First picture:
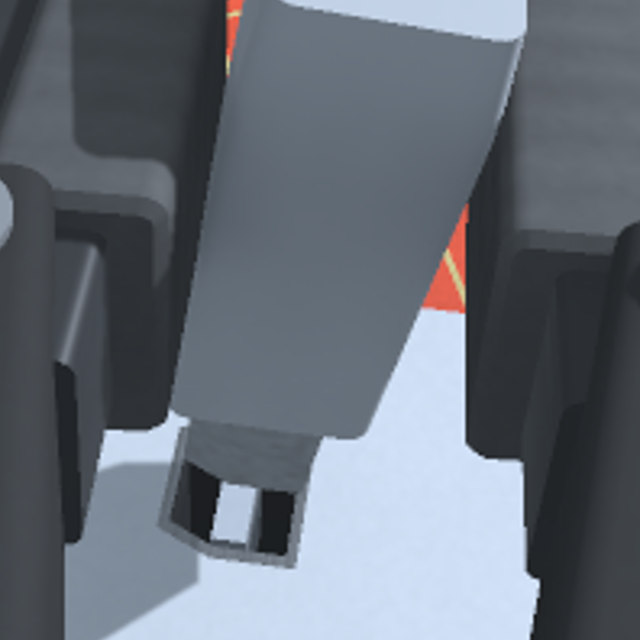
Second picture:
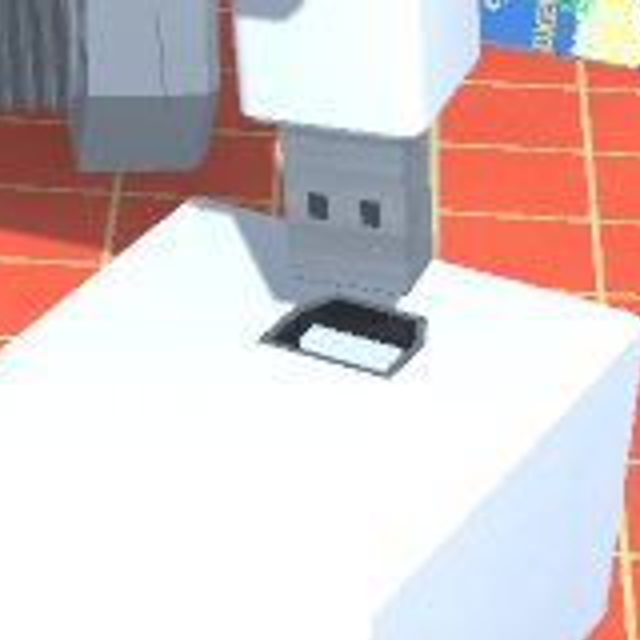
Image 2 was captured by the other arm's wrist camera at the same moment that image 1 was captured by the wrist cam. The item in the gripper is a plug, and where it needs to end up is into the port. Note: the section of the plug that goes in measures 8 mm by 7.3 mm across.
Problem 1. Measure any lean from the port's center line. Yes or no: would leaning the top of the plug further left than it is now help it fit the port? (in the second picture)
no

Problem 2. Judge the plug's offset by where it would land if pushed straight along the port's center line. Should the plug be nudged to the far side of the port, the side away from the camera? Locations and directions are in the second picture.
Yes

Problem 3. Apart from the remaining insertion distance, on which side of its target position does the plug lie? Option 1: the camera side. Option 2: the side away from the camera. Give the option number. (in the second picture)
1

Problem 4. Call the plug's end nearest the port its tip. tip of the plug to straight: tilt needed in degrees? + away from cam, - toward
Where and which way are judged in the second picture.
-5°

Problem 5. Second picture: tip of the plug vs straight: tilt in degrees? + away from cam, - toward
+5°

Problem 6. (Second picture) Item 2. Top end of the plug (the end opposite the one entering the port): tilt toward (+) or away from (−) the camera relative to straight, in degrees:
5°

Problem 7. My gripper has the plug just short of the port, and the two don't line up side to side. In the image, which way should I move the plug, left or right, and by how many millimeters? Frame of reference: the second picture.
Left, 0.8 mm

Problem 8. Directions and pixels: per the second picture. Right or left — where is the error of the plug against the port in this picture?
Right

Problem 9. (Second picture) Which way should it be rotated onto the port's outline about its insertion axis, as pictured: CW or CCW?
CW

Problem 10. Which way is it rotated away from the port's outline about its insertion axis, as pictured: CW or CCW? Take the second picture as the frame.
CCW
